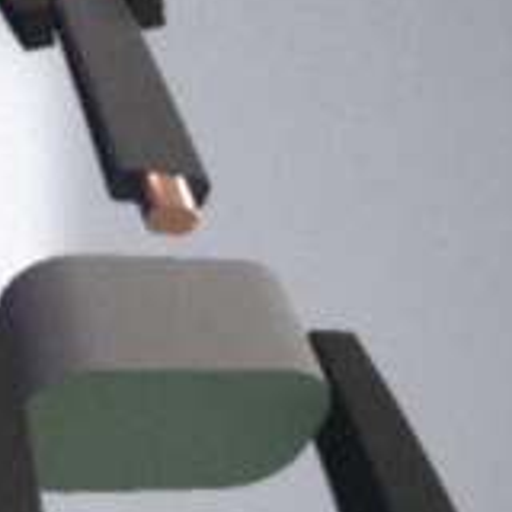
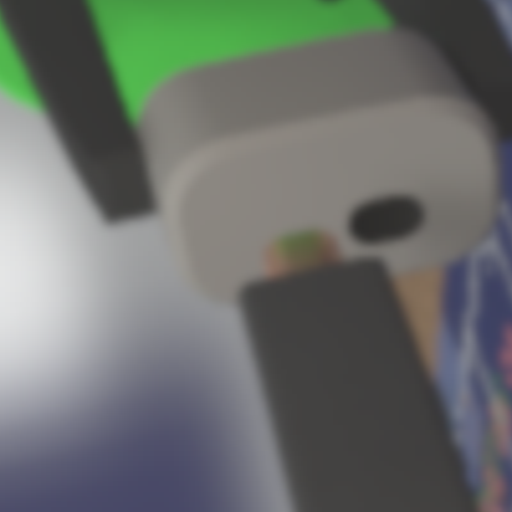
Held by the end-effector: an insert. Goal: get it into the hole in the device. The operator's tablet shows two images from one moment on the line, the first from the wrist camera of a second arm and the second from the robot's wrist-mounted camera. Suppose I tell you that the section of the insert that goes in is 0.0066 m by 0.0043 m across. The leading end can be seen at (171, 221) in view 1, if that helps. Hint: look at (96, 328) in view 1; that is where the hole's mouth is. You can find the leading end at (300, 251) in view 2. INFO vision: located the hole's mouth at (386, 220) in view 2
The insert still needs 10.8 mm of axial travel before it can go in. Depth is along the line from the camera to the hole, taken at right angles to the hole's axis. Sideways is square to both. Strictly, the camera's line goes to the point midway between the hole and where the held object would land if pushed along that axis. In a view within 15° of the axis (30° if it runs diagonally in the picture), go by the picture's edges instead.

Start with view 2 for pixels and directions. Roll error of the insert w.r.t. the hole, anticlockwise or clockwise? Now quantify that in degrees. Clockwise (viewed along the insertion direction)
2° anticlockwise
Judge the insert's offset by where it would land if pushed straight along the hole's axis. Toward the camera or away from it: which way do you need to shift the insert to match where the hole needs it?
Away
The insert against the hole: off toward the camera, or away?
toward the camera
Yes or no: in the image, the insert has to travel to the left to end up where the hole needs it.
No
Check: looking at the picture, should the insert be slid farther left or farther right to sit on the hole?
Farther right
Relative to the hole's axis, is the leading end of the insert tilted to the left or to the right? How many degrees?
3° right
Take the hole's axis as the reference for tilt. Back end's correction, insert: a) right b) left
a
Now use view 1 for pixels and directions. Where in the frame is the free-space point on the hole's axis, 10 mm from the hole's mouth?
(78, 264)
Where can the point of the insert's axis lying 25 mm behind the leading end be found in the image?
(126, 102)
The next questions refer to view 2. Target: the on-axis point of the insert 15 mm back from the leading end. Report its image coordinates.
(337, 361)
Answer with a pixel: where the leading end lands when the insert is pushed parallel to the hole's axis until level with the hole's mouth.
(271, 186)
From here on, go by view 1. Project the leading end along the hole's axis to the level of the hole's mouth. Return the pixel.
(198, 288)
